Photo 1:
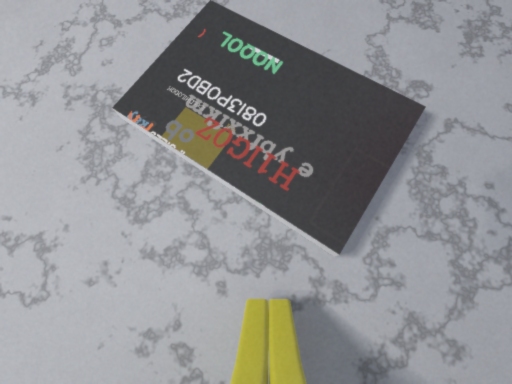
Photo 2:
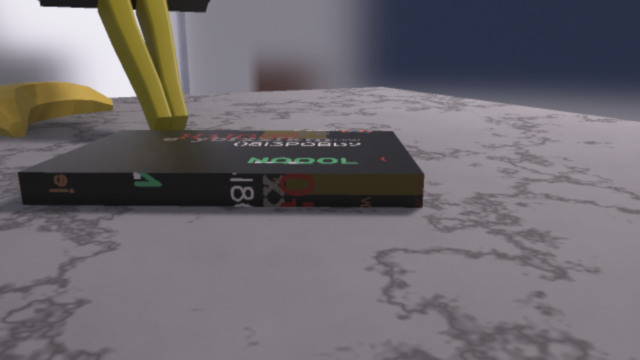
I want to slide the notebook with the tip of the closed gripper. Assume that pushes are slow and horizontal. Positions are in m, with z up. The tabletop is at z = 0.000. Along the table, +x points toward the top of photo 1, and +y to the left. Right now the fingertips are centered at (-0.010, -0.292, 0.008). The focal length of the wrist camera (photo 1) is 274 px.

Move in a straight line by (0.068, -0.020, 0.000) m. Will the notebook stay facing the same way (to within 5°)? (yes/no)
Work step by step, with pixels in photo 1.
The push goes from (268, 315) to (304, 172).
In photo 1, it goes mostly up.
The center of mass is at (264, 113).
The push's line passes right of the center of mass.
Pushing up, right of the center of mass, turns it counterclockwise.
Answer: no
